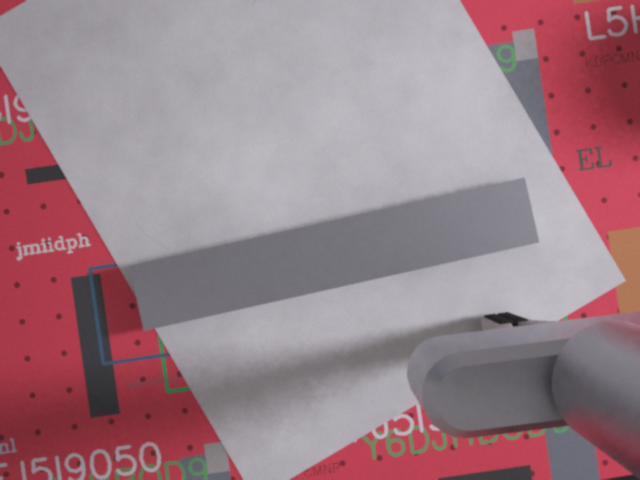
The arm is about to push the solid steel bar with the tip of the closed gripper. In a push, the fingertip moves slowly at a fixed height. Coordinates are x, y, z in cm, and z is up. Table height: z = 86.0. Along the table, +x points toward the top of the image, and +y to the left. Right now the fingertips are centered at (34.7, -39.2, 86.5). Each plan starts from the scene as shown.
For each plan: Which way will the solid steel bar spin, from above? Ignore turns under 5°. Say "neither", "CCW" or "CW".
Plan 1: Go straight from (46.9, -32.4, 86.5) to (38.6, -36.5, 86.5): CW
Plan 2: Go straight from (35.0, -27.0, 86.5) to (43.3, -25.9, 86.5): CW
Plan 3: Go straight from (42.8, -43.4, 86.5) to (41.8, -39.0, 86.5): neither
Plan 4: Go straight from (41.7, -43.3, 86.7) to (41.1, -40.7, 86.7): neither
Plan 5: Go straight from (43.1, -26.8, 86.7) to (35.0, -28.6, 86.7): CCW
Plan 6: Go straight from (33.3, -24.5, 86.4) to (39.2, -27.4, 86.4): CW
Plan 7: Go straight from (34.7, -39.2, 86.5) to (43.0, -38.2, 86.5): CCW
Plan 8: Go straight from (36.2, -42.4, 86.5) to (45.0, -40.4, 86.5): CCW
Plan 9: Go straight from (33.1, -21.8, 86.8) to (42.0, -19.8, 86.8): CW
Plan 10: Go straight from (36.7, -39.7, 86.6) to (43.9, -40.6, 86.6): CCW
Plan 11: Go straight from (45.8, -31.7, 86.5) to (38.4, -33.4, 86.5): CW
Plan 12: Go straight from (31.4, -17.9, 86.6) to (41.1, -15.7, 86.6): CW
